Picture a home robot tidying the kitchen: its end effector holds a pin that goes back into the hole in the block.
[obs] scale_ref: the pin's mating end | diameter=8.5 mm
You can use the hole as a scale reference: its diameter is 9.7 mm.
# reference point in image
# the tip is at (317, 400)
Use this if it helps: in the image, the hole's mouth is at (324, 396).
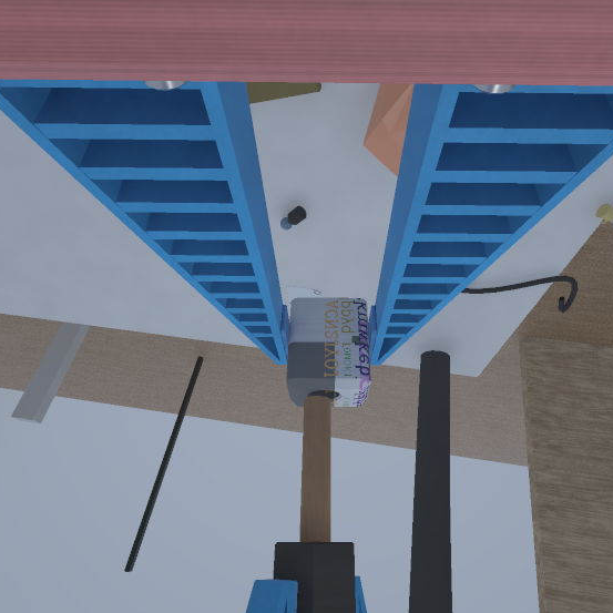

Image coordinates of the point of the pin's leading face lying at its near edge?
(317, 395)
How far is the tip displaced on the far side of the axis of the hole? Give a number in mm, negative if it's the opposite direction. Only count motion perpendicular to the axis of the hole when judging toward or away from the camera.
-1.4
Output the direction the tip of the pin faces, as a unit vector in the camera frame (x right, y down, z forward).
[0.00, -0.89, 0.47]
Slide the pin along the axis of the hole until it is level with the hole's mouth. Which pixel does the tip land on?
(317, 394)
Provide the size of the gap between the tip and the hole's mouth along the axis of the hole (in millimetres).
1.9 mm
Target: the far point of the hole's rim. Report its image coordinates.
(324, 401)
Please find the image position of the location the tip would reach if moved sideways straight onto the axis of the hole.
(324, 401)
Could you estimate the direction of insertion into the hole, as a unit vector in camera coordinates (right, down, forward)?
[0.00, -0.88, 0.47]
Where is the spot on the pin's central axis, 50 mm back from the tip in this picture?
(314, 584)
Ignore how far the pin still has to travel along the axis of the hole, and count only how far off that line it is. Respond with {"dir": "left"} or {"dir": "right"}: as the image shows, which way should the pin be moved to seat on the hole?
{"dir": "right"}
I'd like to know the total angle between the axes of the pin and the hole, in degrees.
0.5°
